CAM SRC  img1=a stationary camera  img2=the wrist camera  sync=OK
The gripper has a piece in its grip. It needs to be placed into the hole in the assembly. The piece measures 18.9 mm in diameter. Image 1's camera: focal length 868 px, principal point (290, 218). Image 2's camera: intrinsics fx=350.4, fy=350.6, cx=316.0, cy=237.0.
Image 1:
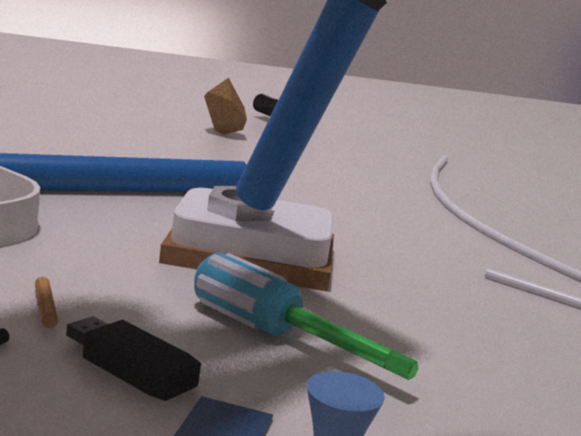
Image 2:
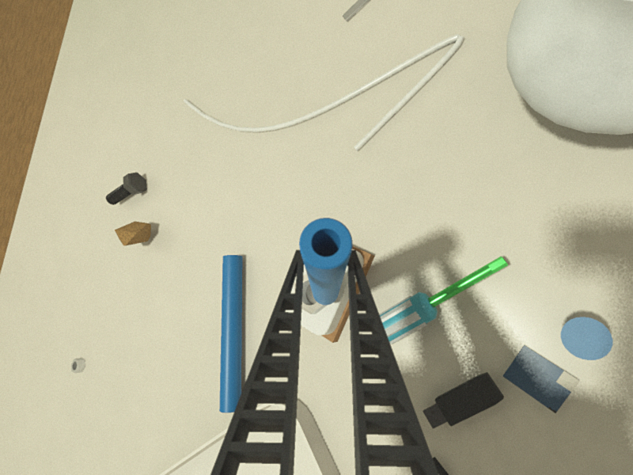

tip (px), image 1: (256, 194)
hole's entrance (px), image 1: (242, 195)
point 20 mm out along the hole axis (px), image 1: (248, 153)
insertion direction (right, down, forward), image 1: [-0.15, 0.94, 0.30]
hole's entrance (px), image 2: (309, 292)
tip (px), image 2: (325, 292)
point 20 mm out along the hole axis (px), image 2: (295, 291)
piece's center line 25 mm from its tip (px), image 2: (325, 287)
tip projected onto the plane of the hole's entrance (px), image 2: (329, 292)
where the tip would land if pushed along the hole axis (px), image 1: (254, 207)
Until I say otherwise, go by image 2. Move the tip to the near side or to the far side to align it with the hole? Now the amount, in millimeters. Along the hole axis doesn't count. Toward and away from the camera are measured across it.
17 mm to the far side
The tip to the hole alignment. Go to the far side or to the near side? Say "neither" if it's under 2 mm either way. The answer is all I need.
far side
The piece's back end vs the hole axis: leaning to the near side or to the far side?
near side
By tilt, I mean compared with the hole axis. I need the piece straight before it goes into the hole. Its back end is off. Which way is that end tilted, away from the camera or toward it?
Toward the camera.
